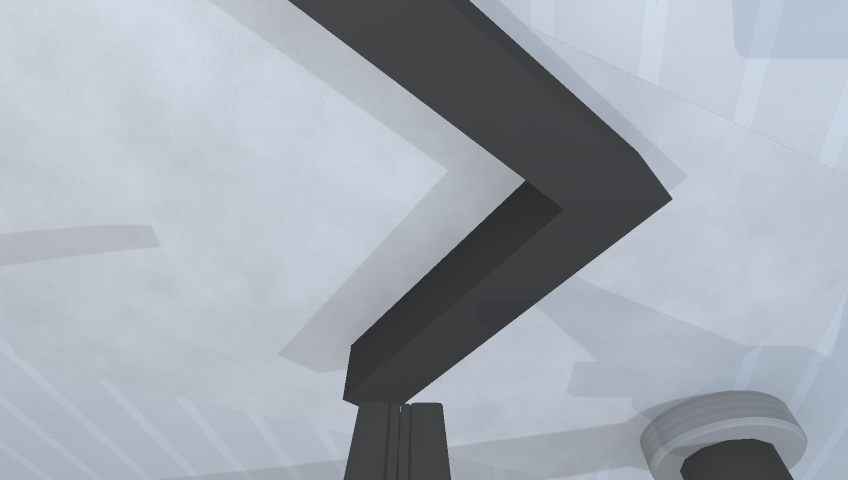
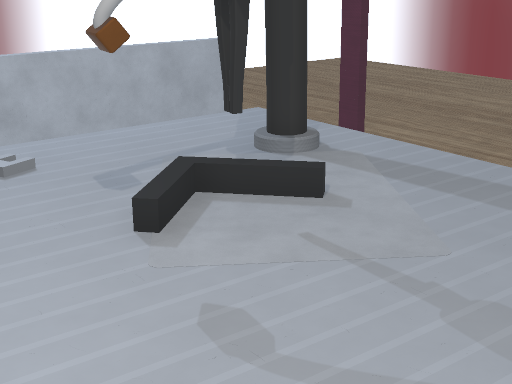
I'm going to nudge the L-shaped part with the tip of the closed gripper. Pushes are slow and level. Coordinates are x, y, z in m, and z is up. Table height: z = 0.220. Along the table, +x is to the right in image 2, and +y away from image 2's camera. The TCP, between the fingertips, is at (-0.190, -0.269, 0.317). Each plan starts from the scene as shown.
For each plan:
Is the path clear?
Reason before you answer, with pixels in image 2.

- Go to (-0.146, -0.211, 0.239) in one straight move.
Path of the gripper's tip: (233, 111) to (275, 169)
Height above the table: 0.097 m to 0.019 m
After 0.087 m, a finger hits the L-shaped part at (263, 160).
Answer: No

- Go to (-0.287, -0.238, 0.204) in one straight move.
Path of the gripper's tip: (233, 111) to (147, 207)
Height above the table: 0.097 m to -0.016 m
After 0.086 m, a finger hits the L-shaped part at (177, 168).
Answer: No
